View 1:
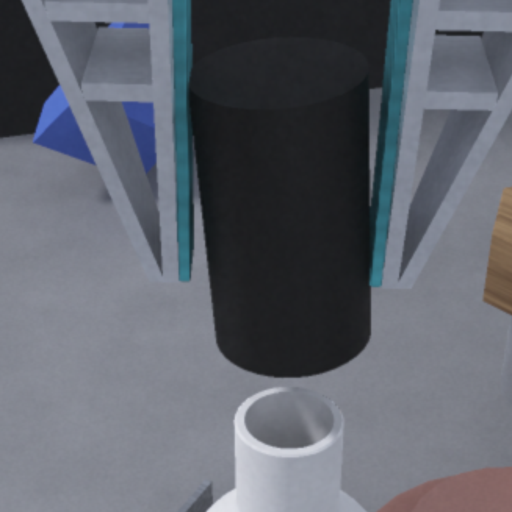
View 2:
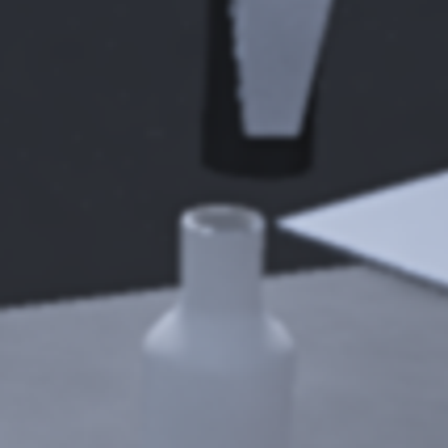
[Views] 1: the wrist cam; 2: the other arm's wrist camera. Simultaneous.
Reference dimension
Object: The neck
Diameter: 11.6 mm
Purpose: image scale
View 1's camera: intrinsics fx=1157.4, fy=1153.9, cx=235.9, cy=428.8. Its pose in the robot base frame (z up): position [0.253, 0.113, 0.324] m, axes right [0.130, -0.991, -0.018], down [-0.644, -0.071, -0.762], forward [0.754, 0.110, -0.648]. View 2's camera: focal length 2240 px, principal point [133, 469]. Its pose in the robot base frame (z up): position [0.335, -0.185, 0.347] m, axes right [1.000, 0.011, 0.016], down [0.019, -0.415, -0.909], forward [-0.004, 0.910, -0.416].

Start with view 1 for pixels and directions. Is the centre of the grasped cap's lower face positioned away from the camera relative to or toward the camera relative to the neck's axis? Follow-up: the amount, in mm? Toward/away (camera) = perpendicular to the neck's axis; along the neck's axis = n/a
away, 4.5 mm
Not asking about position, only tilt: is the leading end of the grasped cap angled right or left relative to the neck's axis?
right
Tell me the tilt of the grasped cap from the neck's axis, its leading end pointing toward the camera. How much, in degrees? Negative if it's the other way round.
1.1
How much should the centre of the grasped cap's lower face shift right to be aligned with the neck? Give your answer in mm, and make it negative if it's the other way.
-0.3
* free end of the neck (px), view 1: [289, 419]
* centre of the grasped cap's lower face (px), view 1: [293, 333]
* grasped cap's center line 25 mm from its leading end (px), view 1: [279, 105]
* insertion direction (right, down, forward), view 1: [0.02, 0.76, 0.65]
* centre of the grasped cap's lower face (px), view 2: [257, 165]
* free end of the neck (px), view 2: [223, 219]
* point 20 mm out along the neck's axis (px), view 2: [228, 80]
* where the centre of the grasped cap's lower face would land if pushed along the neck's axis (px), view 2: [254, 220]
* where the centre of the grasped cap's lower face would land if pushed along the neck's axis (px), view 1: [292, 392]
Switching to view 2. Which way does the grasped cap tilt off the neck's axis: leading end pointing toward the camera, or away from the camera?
toward
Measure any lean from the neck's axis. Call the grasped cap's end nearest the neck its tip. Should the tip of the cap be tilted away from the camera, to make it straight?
Yes
